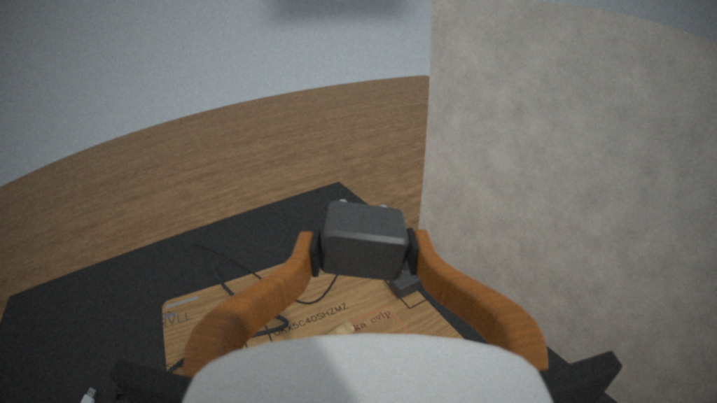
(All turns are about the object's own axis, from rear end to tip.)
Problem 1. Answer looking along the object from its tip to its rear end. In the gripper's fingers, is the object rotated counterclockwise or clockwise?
Counterclockwise
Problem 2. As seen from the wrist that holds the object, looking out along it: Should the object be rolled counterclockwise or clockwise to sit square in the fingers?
Counterclockwise
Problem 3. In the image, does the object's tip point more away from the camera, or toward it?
Away
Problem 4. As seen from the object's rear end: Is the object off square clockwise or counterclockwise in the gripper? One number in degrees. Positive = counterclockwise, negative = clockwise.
-10
